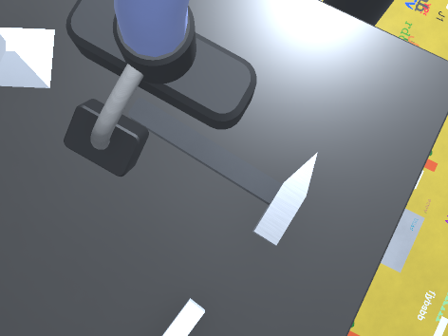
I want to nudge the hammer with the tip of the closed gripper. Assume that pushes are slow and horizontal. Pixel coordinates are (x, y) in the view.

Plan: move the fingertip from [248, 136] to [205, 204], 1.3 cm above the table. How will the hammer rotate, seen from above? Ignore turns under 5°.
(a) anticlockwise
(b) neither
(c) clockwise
a
